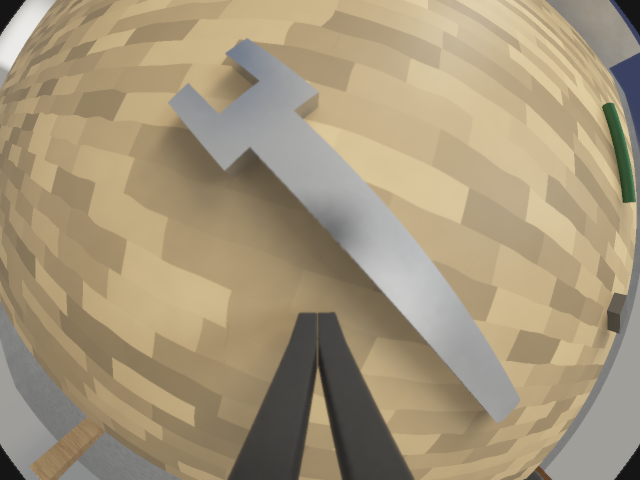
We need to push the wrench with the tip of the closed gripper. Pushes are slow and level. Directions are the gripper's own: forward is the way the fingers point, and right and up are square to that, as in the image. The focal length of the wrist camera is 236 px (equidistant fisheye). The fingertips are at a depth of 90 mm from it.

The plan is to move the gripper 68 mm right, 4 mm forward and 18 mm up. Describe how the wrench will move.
It slides, and turns counterclockwise by about 15° (seen from above).

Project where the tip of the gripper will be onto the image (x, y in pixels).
(468, 275)
